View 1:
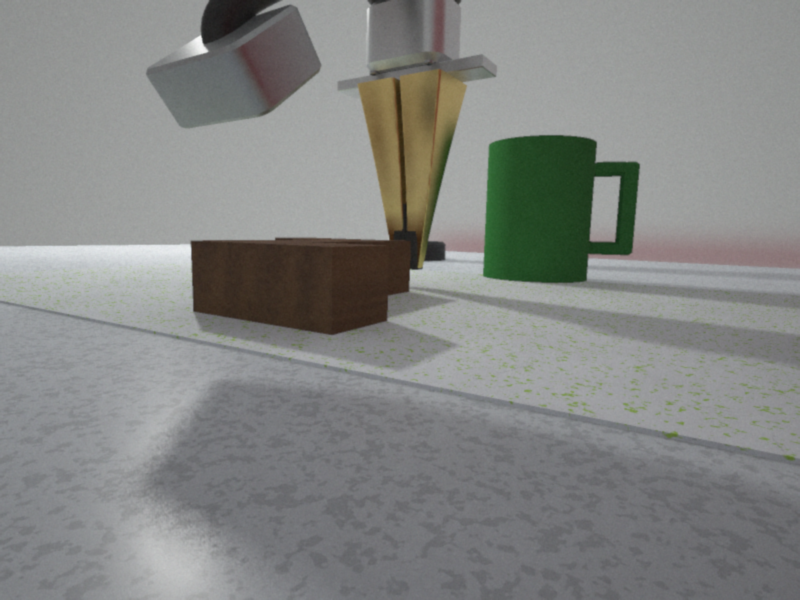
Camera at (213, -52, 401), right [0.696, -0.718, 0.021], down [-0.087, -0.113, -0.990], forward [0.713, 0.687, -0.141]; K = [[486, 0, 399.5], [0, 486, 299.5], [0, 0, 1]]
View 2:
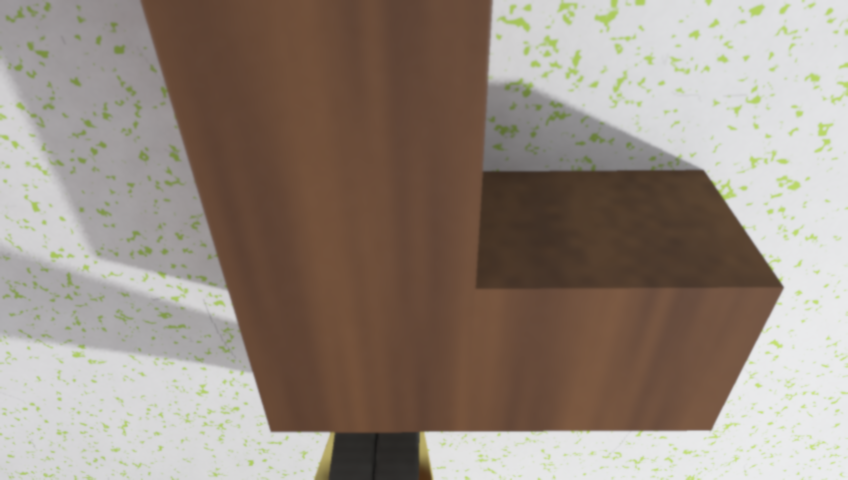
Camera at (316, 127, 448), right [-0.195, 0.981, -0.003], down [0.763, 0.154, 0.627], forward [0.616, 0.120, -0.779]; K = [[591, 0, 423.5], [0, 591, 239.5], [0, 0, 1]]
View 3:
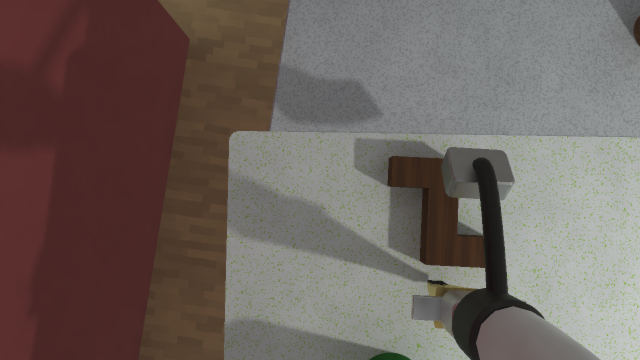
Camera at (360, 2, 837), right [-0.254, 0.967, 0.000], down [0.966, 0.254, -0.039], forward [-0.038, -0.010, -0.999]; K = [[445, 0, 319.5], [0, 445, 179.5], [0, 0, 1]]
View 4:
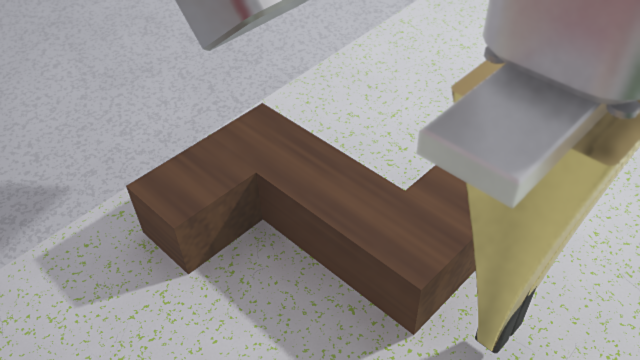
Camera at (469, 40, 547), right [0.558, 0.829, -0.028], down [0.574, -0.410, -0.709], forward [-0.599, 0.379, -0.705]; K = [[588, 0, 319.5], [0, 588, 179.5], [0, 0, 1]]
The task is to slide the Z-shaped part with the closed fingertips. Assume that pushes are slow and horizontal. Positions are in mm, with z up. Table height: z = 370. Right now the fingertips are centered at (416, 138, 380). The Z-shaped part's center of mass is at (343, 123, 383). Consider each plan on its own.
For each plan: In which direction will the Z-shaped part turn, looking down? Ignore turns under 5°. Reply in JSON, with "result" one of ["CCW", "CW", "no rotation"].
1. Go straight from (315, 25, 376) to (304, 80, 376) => {"result": "CW"}
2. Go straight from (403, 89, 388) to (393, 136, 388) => {"result": "CCW"}
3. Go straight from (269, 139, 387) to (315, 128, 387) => {"result": "CCW"}
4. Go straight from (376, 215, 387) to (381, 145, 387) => {"result": "CW"}
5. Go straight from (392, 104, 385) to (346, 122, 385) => {"result": "CCW"}
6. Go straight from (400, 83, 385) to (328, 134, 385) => {"result": "CCW"}
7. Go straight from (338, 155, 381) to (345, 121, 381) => {"result": "no rotation"}
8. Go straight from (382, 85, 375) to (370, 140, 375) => {"result": "CCW"}
